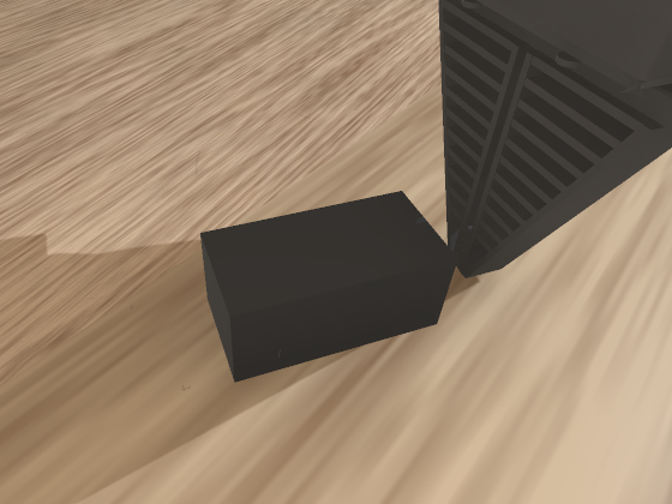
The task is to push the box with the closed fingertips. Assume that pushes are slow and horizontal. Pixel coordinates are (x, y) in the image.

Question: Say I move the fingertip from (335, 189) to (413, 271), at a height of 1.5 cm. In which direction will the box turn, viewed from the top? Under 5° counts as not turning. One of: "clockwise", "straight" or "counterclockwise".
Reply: clockwise
